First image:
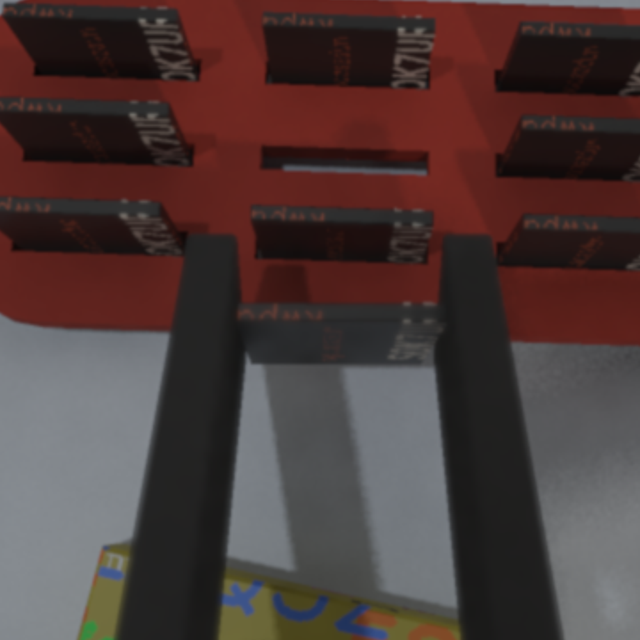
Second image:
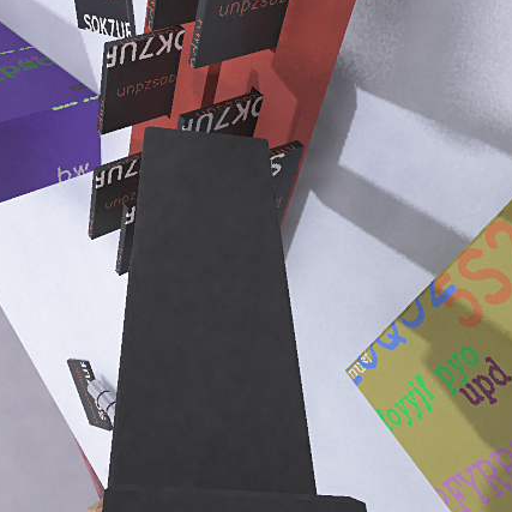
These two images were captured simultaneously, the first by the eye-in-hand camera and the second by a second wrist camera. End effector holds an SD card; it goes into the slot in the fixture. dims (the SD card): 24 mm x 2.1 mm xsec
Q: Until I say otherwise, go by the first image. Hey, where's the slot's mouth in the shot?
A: (345, 160)
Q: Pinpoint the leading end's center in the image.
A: (336, 357)
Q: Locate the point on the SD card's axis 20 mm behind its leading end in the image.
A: (339, 331)
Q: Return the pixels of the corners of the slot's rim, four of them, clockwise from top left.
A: (261, 145), (429, 150), (429, 175), (259, 169)
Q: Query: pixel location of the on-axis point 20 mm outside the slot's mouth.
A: (345, 113)
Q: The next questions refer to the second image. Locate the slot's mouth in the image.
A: (207, 103)
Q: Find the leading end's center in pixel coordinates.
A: (287, 190)
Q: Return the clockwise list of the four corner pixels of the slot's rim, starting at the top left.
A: (211, 51), (222, 60), (203, 152), (193, 142)
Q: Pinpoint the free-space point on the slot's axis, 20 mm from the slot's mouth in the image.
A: (132, 127)
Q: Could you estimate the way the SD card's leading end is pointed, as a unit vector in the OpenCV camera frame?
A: [0.79, -0.24, 0.56]
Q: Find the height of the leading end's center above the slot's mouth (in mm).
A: 2.4
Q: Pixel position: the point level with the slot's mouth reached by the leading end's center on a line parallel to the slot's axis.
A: (295, 186)
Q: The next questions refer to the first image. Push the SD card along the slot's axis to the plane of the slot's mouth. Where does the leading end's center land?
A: (336, 359)
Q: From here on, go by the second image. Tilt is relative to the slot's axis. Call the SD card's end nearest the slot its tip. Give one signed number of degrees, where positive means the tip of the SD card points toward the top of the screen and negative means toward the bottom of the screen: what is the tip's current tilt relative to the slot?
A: -2
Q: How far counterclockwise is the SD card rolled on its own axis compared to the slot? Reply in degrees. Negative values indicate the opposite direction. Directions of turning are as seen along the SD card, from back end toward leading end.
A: 2
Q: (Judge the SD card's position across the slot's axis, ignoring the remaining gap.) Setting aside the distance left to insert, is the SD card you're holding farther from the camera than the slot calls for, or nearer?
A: Nearer
